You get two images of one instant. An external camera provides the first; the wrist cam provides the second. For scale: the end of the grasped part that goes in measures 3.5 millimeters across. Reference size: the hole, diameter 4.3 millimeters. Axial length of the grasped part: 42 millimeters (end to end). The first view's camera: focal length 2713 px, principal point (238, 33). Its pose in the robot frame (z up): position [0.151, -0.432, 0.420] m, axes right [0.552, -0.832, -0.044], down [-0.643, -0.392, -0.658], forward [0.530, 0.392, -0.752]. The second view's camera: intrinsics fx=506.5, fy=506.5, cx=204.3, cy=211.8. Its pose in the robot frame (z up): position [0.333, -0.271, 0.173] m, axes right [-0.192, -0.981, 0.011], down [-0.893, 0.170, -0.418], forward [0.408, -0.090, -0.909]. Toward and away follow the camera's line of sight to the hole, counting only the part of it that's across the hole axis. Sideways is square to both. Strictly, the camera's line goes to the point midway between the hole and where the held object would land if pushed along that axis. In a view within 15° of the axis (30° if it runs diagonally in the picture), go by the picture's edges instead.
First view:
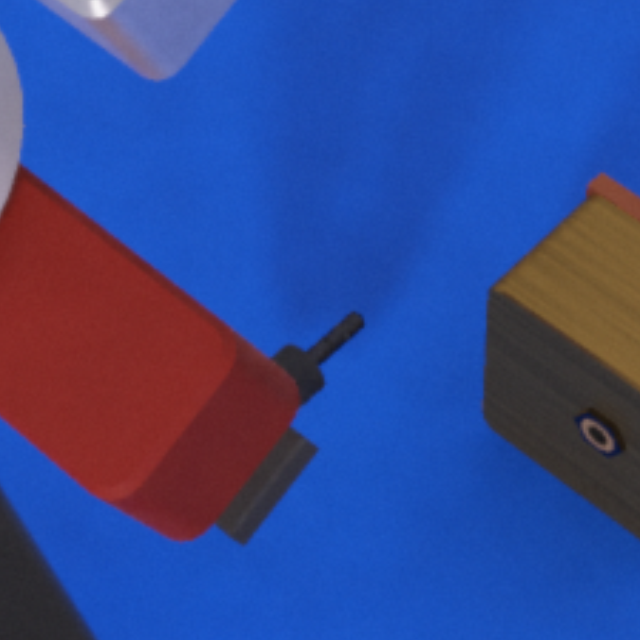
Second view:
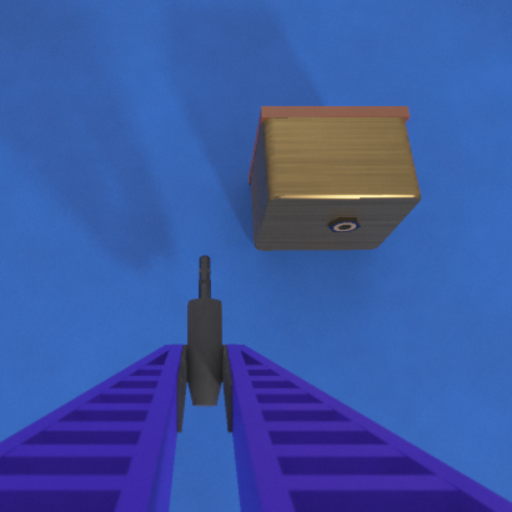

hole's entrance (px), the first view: (597, 435)
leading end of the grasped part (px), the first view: (359, 317)
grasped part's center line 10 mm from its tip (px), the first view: (320, 352)
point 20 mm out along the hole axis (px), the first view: (521, 510)
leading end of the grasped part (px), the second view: (204, 256)
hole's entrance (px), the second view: (344, 227)
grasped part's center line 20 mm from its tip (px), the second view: (204, 323)
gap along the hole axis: 10.9 mm
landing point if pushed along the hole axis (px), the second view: (204, 223)
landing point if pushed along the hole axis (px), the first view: (401, 280)
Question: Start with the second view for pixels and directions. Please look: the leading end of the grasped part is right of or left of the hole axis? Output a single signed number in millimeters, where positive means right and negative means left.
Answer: -43.4
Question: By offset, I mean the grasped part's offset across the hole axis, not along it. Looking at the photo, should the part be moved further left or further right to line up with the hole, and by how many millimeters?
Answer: Further right, 43.4 mm
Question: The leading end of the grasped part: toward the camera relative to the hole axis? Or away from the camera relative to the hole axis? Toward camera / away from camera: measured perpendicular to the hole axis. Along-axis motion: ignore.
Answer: toward
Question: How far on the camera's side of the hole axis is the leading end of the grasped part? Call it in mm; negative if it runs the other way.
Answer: 11.0
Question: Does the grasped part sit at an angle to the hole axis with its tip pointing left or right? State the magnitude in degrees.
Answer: 1° right
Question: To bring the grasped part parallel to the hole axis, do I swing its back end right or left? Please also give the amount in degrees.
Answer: 1° right
